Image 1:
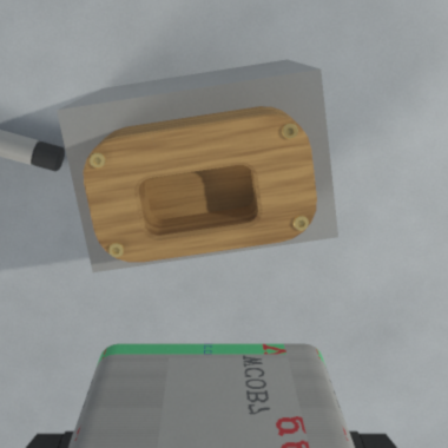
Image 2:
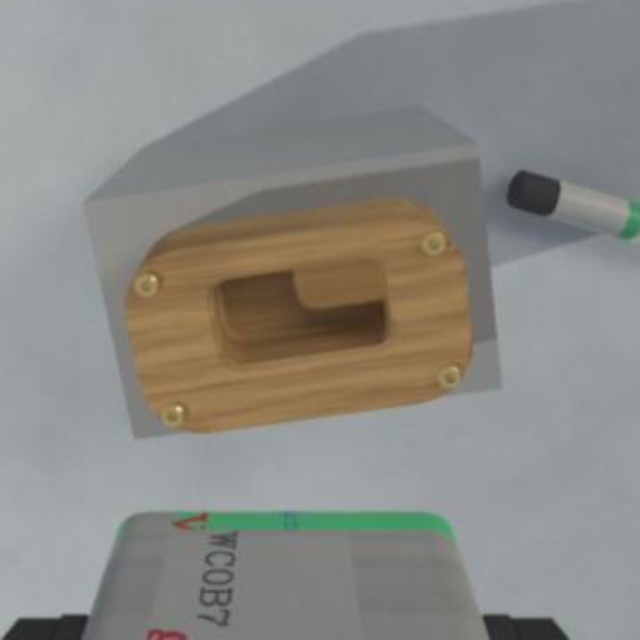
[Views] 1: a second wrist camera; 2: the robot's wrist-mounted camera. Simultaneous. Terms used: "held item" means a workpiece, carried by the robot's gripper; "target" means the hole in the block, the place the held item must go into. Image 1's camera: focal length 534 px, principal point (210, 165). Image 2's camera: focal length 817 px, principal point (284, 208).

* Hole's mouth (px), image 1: (198, 201)
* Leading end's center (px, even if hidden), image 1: (211, 389)
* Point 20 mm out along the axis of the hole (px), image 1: (197, 226)
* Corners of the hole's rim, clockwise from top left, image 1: (135, 181), (252, 163), (260, 222), (147, 238)
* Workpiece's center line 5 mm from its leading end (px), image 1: (211, 413)
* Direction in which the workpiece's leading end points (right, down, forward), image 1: [0.00, -0.23, 0.97]
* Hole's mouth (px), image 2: (303, 314)
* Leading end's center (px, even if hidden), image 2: (285, 580)
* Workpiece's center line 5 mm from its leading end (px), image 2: (285, 618)
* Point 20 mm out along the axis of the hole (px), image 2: (305, 358)
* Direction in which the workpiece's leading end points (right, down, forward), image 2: [0.00, -0.23, 0.97]
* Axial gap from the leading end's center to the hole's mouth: 78.4 mm
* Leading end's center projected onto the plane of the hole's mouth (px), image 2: (285, 298)
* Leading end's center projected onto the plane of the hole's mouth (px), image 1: (210, 213)

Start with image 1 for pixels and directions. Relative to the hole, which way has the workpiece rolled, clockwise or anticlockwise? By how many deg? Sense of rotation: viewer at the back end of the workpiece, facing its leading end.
Clockwise, 9 degrees

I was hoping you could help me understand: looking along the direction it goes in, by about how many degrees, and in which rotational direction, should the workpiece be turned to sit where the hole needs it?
9° counterclockwise

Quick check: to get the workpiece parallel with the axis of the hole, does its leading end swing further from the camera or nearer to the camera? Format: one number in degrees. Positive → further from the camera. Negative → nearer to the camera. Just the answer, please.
0

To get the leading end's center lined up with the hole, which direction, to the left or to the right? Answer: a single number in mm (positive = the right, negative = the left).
-3.4

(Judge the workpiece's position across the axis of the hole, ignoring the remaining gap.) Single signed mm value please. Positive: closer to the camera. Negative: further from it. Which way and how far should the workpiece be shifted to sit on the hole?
3.2

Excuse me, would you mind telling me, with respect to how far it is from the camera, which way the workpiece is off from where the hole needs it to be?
Too far from the camera
